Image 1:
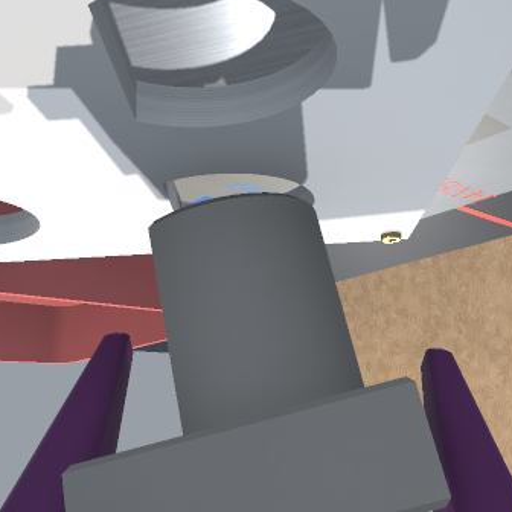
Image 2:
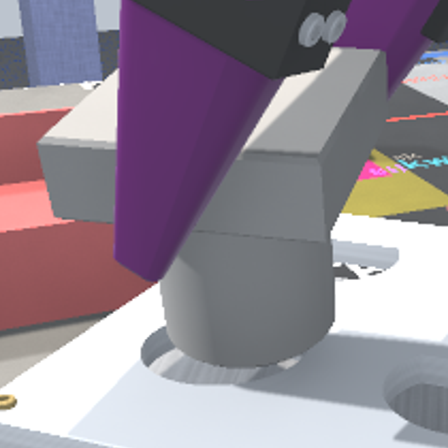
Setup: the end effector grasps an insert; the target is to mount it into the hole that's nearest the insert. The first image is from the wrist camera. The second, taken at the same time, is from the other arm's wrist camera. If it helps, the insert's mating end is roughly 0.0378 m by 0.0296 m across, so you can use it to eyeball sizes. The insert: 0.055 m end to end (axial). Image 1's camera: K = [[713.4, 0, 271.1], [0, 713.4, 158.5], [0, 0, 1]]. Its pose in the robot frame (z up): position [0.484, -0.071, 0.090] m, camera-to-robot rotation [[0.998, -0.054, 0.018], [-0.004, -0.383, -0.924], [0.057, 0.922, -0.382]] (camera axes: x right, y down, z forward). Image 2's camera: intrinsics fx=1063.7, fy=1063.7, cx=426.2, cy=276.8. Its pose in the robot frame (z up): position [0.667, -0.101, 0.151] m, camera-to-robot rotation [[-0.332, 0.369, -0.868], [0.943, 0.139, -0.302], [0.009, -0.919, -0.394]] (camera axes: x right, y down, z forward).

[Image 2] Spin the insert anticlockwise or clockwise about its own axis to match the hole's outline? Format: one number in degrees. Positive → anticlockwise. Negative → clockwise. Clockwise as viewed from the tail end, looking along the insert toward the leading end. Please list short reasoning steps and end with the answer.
Across its leading end, its midline runs from [178, 311] to [328, 327]
Matched to the hole, that would run from [183, 304] to [324, 334]
So it's rolled about 9° anticlockwise
Answer: -9
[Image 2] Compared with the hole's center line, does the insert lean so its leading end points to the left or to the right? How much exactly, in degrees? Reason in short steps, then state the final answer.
Leading end at [252, 319]
30 mm back along its center line: [238, 202]
If it were straight, that would be at [244, 192]
The difference has a component of 6.9 px to the left
At about 4.8 px/mm, that's 6.9 / 4.8 = 1.4 mm
Its tail end leans asin(1.4 / 30) = 3° that way, so its leading end points to the right
Answer: 3 deg right
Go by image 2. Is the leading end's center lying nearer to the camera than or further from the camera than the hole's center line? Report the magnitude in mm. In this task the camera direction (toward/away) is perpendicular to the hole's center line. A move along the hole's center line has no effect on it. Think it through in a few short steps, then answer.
Image 2: leading end at [252, 319], hole at [226, 344]
Image 1: leading end at [223, 231], hole at [224, 206]
Let g be the gap along the axis, d the offset away from image 2's camera, and s the offset to the right in image 2
s ≈ 6.3 mm
In image 2 it looks 5.2 mm out along the axis: 0.9 g + 0.44 d - 0.01 s = 5.2
In image 1 it looks -0.5 mm across the axis (right is positive): -0.84 d - 0.55 s = -0.5
Solving: g = 7.6 mm, d = -3.5 mm
Answer: 3.5 mm nearer
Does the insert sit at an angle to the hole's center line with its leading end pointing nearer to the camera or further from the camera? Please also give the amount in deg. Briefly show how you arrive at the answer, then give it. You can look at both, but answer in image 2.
If it were straight, the insert would be seen about 65° from end-on
It's seen about 55° from end-on
Its tail end leans 65 - 55 = 10° nearer to the camera, so its leading end points further from the camera
Answer: 10 deg further
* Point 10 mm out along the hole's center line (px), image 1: [226, 252]
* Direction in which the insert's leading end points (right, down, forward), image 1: [-0.23, -0.88, 0.41]
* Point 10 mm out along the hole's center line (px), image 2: [223, 305]
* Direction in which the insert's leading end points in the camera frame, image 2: [0.01, 0.83, 0.55]
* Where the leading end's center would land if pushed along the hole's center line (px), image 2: [254, 349]
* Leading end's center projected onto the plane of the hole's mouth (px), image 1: [221, 195]
